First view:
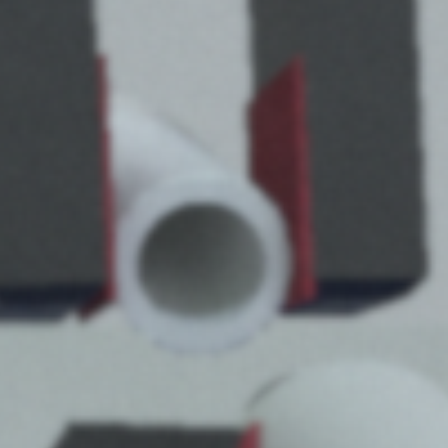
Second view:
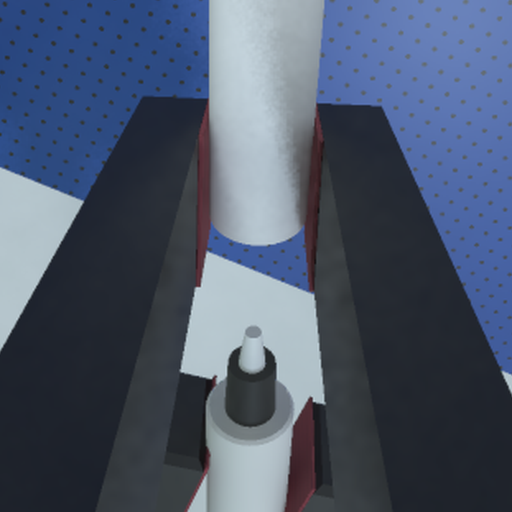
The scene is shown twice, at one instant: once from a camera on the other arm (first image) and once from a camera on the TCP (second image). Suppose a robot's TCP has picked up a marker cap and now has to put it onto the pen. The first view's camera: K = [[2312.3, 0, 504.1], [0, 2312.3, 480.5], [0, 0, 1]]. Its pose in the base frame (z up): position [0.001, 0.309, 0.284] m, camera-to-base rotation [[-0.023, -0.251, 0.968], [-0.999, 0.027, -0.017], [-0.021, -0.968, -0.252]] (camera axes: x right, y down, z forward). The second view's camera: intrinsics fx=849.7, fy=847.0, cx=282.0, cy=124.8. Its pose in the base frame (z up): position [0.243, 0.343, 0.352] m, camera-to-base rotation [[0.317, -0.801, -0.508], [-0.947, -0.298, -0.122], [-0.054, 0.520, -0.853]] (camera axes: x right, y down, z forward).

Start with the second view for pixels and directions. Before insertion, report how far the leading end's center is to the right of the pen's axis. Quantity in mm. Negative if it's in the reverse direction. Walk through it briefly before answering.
Leading end at (258, 213), pen at (253, 331)
Gap along the axis ≈ 28.0 mm
Pushed straight on, it lands at (252, 347)
Its miss has a component of 0.2 px to the left
Scale that way ≈ 6.22 px/mm
Offset = 0.2 / 6.22 = 0.0 mm
Answer: 0.0

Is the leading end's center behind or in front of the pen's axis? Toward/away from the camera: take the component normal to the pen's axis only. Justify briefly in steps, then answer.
The second view: leading end at (258, 213), pen at (253, 331)
The first view: leading end at (202, 265), pen at (278, 405)
Let g be the gap along the axis, d the offset away from the second view's camera, and s the offset to the right in the second view
s ≈ 0.0 mm
In the second view it looks 16.2 mm out along the axis: 0.67 g + 0.75 d = 16.2
In the first view it looks 11.6 mm out along the axis: 0.33 g - 0.75 d - 0.58 s = 11.6
Solving: g = 27.8 mm, d = -3.2 mm
Answer: in front

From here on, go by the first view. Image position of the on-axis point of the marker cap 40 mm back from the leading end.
(125, 176)

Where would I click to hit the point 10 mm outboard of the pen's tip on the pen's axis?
(248, 367)

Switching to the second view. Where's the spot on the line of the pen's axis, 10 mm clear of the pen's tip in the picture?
(255, 288)

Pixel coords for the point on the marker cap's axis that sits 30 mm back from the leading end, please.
(265, 24)

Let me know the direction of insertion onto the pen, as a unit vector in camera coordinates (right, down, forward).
[-0.05, 0.82, 0.57]

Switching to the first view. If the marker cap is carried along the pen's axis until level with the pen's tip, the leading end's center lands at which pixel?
(279, 355)
